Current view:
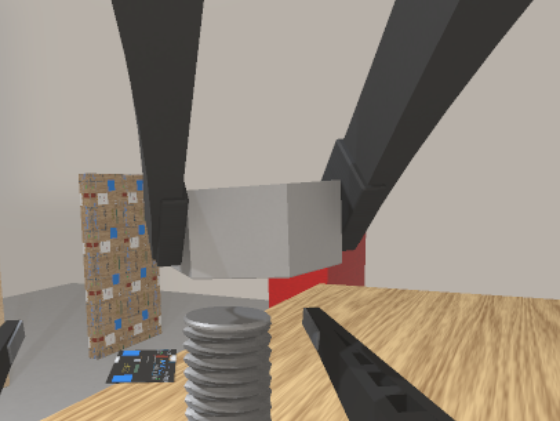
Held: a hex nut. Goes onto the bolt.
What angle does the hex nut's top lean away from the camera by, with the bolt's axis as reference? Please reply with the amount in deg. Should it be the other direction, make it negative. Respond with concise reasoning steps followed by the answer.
If it were straight, the hex nut would be seen about 82° from end-on
It's seen about 81° from end-on
Its top leans 82 - 81 = 1° toward the camera, so its lower end points away from the camera
Answer: -1
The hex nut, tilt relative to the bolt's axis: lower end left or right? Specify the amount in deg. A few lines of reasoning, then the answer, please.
Lower end at (252, 265)
20 mm back along its center line: (249, 187)
If it were straight, that would be at (251, 187)
The difference has a component of 2.8 px left
At about 3.99 px/mm, that's 2.8 / 3.99 = 0.7 mm
Its top leans asin(0.7 / 20) = 2° that way, so its lower end points right
Answer: Right, 2°
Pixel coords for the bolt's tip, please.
(226, 314)
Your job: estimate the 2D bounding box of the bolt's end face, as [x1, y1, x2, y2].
[186, 306, 268, 324]
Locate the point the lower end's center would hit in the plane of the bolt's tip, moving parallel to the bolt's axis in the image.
(253, 315)
